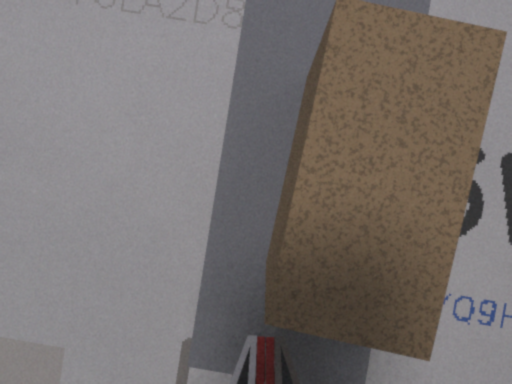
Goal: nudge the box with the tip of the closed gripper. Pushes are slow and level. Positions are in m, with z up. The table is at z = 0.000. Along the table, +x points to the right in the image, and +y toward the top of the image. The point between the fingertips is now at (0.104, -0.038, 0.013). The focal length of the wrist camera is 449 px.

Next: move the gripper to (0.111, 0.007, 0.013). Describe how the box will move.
It slides, and turns clockwise by about 15° (seen from above).
